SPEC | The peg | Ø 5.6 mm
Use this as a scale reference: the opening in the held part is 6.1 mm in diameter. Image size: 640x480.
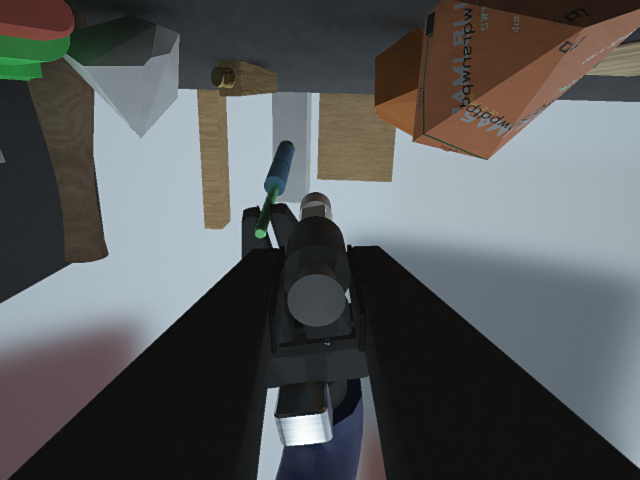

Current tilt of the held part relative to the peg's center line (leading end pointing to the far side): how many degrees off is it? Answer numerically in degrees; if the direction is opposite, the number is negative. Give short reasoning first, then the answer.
If it were straight, the held part would be seen about 22° from end-on
It's seen about 15° from end-on
Its back end leans 22 - 15 = 7° to the near side, so its leading end points to the far side
So: 7
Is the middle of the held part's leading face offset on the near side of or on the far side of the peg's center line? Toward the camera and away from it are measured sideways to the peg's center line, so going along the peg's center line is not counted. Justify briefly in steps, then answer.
Leading end at [315, 206], peg at [259, 233]
Gap along the axis ≈ 23.5 mm
Pushed straight on, it lands at [316, 186]
Its miss has a component of 57.4 px to the near side
Scale that way ≈ 2.03 px/mm
Offset = 57.4 / 2.03 = 28.3 mm
So: near side
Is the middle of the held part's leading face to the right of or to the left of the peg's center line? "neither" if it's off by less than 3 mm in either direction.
right
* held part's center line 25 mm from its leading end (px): [315, 226]
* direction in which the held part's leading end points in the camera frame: [-0.01, -0.33, 0.94]
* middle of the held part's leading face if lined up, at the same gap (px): [252, 258]
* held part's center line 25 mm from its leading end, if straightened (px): [314, 235]
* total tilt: 8 degrees
